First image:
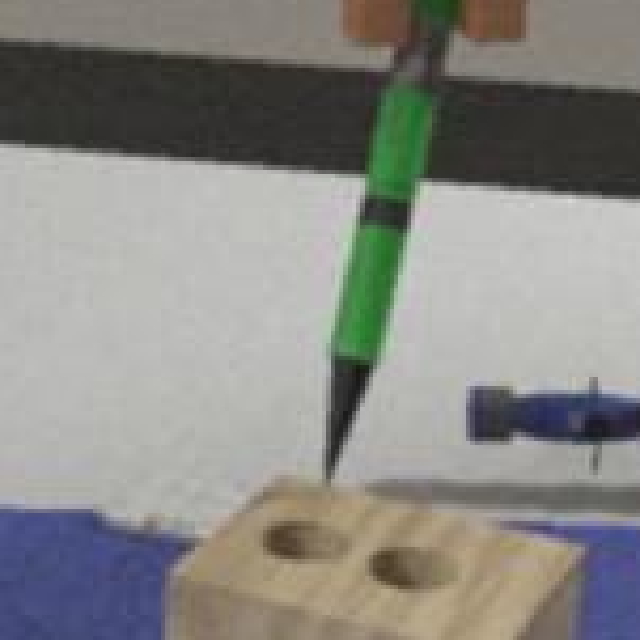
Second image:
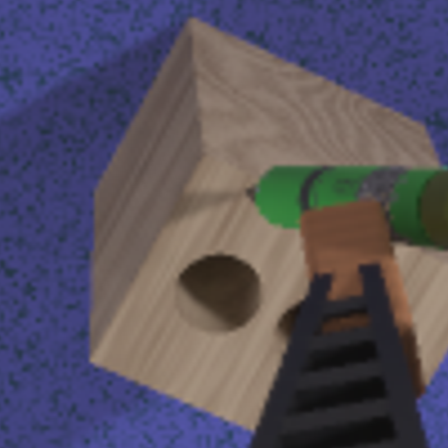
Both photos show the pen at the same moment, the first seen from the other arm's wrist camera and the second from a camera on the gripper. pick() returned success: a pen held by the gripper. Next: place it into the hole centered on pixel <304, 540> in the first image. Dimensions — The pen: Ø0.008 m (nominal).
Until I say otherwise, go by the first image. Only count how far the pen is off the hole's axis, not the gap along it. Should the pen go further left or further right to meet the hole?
left
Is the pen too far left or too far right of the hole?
right
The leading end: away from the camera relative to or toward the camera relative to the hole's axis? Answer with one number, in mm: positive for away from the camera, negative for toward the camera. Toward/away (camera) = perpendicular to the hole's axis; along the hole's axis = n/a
17.0
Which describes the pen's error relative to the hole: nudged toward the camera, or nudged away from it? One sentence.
It's nudged away from the camera.
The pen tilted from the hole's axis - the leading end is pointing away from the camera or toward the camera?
Toward
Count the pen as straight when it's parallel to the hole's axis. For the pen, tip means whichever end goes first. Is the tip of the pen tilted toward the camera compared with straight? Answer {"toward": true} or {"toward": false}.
{"toward": true}
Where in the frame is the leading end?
[326, 485]
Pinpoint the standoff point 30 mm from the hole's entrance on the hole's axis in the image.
[315, 343]
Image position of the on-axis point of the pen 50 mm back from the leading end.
[397, 162]
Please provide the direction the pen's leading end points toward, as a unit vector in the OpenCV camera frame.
[-0.22, 0.97, -0.09]
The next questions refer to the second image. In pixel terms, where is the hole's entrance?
[218, 294]
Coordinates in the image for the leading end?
[246, 193]
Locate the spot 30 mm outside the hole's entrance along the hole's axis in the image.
[231, 419]
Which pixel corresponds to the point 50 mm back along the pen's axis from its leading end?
[359, 202]
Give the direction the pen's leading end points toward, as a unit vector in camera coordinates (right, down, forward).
[-0.23, 0.21, 0.95]
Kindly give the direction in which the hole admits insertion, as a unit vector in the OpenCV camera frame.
[-0.04, -0.25, 0.97]
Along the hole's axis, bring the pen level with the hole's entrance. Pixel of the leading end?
[246, 190]
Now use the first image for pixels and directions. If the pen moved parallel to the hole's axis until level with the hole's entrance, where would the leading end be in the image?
[325, 491]
